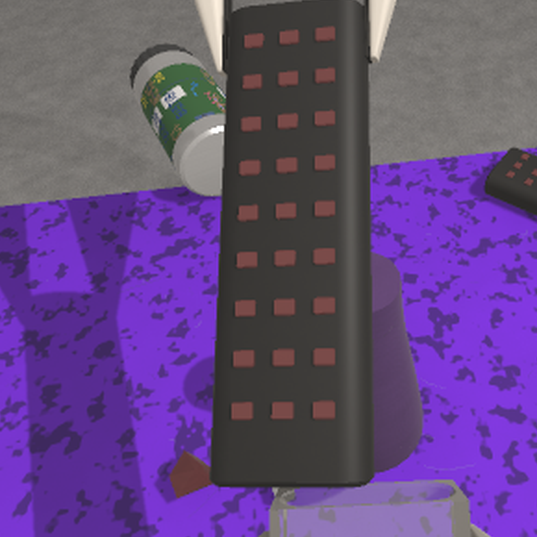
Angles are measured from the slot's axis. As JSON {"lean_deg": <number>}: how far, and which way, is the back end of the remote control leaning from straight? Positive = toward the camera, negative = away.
{"lean_deg": -3.8}

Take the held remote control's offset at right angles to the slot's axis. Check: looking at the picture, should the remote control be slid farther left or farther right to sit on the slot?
Farther right

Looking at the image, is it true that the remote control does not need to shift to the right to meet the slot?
No

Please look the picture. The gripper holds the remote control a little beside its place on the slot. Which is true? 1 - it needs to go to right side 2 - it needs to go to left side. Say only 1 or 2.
1
